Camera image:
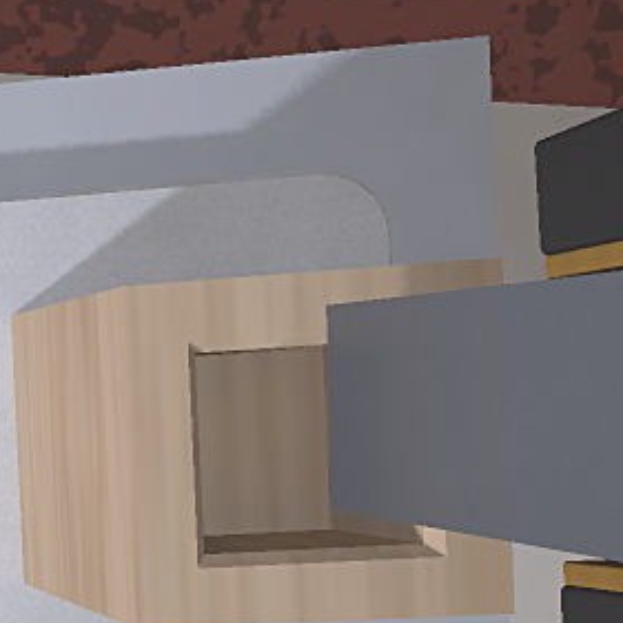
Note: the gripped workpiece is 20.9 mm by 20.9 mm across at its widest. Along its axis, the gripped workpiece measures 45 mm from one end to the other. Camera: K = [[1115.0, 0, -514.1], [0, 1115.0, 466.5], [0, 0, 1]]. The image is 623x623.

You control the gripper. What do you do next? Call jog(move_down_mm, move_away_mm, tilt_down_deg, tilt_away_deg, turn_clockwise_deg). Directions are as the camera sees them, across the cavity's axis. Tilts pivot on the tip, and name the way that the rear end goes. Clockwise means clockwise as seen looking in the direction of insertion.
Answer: jog(5.0, -7.5, -2, 1, 0)

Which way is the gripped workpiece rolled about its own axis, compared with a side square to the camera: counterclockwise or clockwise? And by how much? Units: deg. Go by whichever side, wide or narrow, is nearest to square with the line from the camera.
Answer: 5 degrees counterclockwise

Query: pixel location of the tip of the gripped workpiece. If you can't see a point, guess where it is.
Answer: (438,400)

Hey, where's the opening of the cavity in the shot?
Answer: (316,447)

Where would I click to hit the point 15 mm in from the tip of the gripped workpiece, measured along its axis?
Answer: (559,403)

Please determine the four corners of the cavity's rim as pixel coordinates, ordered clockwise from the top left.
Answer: (201,352), (424,336), (432,545), (210,556)

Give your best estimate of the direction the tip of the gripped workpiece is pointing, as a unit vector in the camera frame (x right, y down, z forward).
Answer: [0.13, -0.07, 0.99]

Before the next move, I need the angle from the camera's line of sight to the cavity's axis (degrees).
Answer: 30

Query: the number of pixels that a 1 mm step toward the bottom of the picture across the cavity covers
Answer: 9.3

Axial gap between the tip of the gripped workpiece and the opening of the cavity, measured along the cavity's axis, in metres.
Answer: 0.0065 m

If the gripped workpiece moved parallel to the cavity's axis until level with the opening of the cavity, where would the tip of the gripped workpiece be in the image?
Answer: (394,401)

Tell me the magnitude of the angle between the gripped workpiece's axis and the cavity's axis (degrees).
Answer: 2
